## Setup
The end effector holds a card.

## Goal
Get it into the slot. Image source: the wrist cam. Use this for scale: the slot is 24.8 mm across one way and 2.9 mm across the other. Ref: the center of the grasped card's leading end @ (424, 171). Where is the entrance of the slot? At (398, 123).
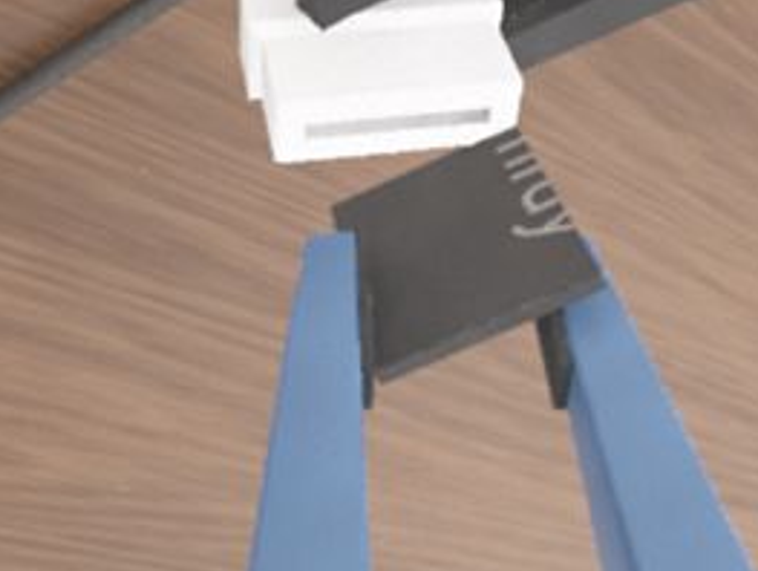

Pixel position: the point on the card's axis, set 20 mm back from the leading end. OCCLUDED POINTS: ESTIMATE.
(462, 263)

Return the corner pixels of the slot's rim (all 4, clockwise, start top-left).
(304, 123), (492, 106), (489, 123), (304, 140)

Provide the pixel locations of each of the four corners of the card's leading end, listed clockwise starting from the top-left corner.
(329, 205), (514, 122), (520, 136), (336, 219)

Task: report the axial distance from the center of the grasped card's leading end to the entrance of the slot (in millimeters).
14.3

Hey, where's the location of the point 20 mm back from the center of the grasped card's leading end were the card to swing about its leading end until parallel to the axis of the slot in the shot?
(467, 296)

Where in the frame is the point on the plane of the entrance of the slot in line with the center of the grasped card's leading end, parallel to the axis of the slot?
(398, 96)

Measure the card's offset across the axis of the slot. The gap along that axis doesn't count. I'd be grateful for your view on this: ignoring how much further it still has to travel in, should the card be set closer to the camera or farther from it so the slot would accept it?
farther

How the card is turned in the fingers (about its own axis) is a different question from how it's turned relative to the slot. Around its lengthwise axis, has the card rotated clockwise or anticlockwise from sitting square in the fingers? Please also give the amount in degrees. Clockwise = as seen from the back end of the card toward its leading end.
24° anticlockwise

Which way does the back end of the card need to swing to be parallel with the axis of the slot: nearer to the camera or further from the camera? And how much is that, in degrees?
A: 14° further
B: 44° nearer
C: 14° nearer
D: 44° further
A

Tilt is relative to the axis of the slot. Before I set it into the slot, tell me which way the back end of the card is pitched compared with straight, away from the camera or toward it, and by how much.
Toward the camera by 14°

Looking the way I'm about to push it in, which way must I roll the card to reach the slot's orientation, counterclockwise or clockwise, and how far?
Clockwise, 23°.

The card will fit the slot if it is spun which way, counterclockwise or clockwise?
clockwise
